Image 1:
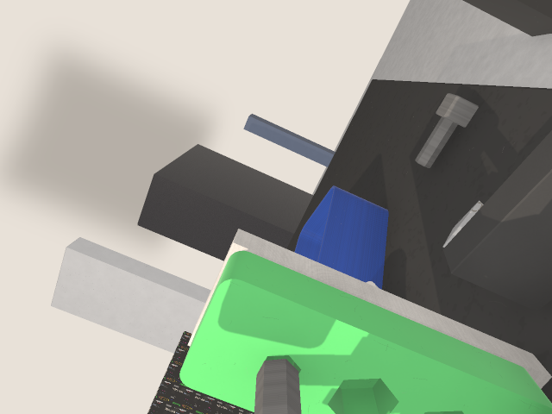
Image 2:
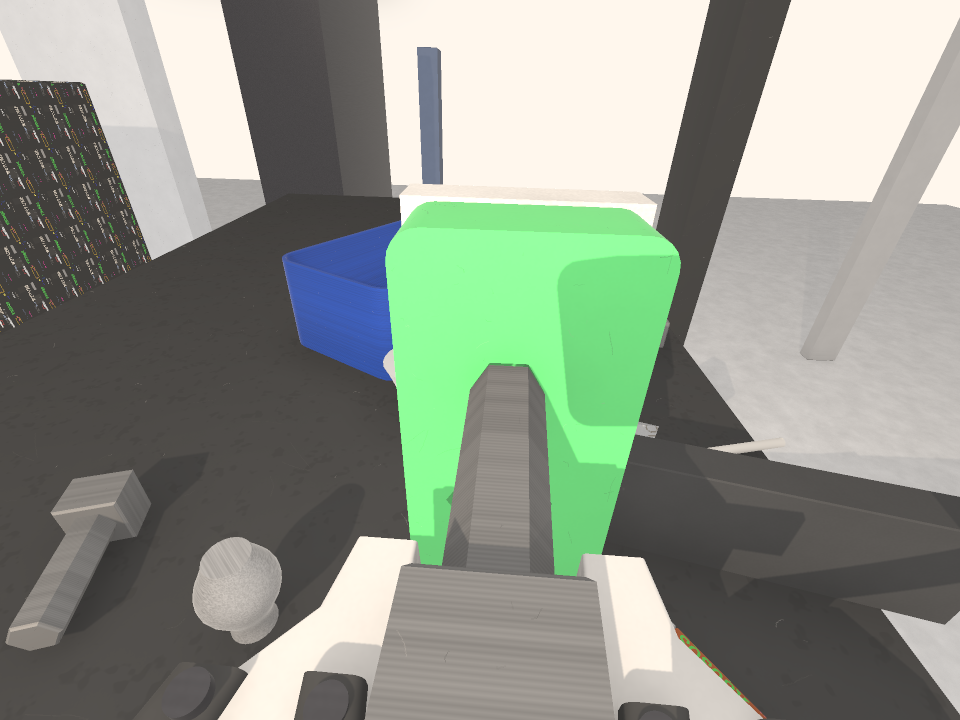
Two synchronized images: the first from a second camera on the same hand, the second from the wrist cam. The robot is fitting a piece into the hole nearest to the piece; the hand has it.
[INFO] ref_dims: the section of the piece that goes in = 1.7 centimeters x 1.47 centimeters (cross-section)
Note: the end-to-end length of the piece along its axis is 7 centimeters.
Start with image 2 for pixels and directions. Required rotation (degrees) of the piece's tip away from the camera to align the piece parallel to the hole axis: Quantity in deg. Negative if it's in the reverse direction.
4
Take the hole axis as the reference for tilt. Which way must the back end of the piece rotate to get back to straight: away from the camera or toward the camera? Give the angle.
Toward the camera, 4°
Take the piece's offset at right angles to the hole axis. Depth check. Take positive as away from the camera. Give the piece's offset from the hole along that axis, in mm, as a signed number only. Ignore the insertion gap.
-1.0
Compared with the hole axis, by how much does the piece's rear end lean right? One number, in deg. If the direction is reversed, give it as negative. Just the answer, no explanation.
-3
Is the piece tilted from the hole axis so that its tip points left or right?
Right
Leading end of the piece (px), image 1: (277, 371)
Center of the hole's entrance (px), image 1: (280, 370)
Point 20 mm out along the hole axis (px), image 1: (277, 412)
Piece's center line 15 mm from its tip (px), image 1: (277, 404)
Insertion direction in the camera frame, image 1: [0.05, -0.35, 0.93]
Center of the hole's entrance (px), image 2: (507, 390)
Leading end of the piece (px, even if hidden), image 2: (507, 389)
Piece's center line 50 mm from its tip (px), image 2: (494, 624)
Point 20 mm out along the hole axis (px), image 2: (509, 451)
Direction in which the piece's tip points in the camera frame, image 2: [0.08, -0.59, 0.80]
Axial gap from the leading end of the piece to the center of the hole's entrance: 0.9 mm
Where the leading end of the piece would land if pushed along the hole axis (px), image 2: (507, 387)
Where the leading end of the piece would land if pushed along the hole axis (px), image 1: (277, 369)
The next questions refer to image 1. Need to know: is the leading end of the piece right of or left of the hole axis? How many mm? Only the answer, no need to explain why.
Left, 1.0 mm
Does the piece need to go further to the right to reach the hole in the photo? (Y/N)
Y
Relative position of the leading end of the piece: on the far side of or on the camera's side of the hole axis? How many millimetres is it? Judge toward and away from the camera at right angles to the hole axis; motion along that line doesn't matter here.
Camera's side, 0.3 mm
